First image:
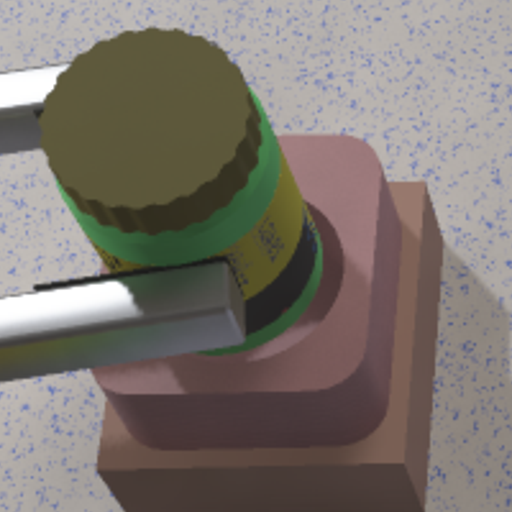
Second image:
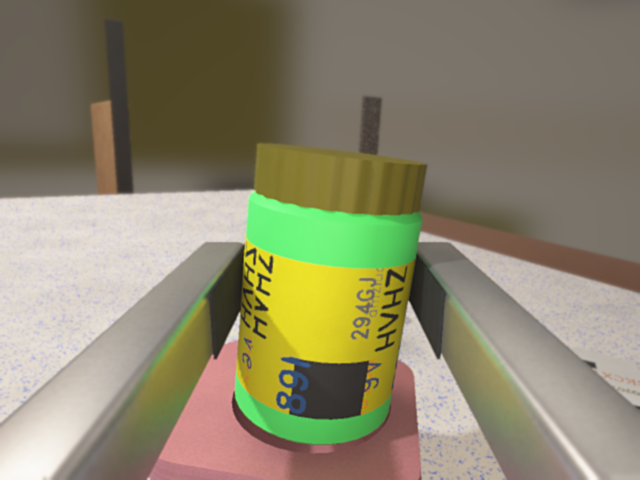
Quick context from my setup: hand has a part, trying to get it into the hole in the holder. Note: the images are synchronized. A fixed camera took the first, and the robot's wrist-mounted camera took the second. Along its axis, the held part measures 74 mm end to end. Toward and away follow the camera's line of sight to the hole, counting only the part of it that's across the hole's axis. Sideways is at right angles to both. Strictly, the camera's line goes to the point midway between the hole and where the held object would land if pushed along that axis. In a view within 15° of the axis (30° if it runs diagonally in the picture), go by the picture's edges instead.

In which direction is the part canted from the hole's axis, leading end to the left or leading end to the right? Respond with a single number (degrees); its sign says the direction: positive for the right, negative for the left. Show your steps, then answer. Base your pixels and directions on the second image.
Leading end at (312, 395)
50 mm back along its center line: (331, 239)
If it were straight, that would be at (320, 238)
The difference has a component of 11.8 px to the right
At about 3.57 px/mm, that's 11.8 / 3.57 = 3.3 mm
Its back end leans asin(3.3 / 50) = 4° that way, so its leading end points to the left
Final answer: -4
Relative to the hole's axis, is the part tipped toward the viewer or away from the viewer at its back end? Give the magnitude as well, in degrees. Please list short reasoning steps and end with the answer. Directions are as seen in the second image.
Leading end at (312, 395)
50 mm back along its center line: (331, 239)
If it were straight, that would be at (320, 238)
The difference has a component of 0.0 px away from the viewer
At about 0.85 px/mm, that's 0.0 / 0.85 = 0.0 mm
Its back end leans asin(0.0 / 50) = 0° that way
Final answer: 0°
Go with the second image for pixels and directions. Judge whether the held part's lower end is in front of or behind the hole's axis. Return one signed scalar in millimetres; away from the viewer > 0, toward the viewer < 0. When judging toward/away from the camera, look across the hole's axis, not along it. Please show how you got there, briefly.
The second image: leading end at (312, 395), hole at (311, 396)
The first image: leading end at (227, 271), hole at (242, 273)
Let g be the gap along the axis, d the offset away from the second image's camera, and s the offset to the right in the second image
s ≈ 0.1 mm
In the second image it looks 0.3 mm out along the axis: 0.83 g + 0.56 d = 0.3
In the first image it looks -3.0 mm across the axis (right is positive): 0.95 d - 0.3 s = -3.0
Solving: g = 2.5 mm, d = -3.1 mm
Final answer: -3.1
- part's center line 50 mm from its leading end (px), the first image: (173, 170)
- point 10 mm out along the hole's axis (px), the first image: (232, 252)
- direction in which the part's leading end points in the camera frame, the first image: [-0.01, 0.41, 0.91]
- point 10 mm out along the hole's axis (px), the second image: (313, 368)
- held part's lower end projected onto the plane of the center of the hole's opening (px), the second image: (312, 402)
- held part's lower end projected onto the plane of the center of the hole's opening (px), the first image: (229, 276)
